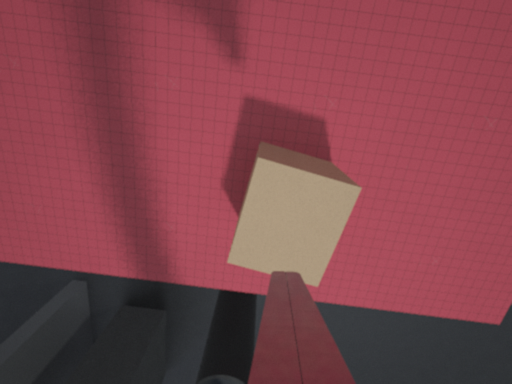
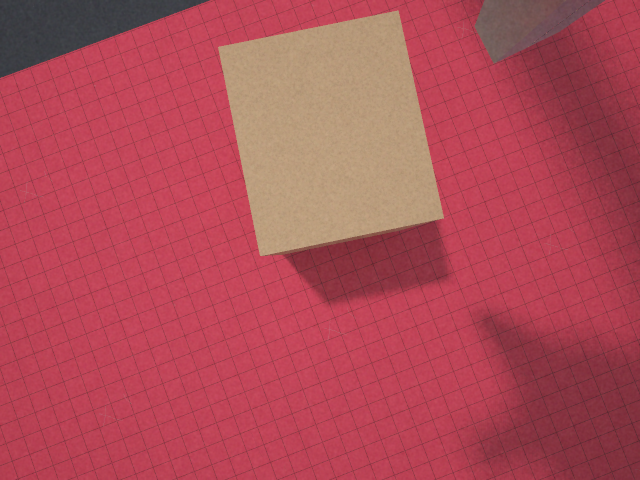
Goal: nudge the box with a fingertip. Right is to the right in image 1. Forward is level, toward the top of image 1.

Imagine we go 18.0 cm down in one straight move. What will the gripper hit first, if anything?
The box
